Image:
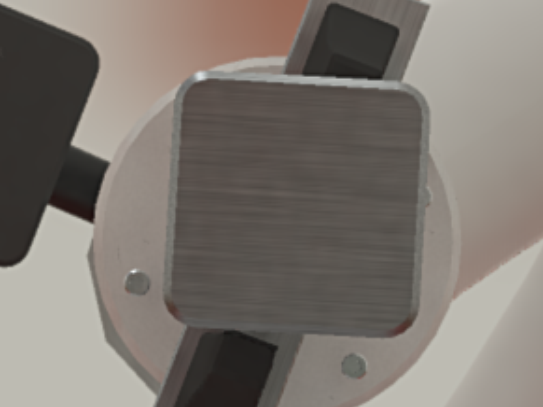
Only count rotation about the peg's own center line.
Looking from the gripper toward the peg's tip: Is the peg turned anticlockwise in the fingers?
no
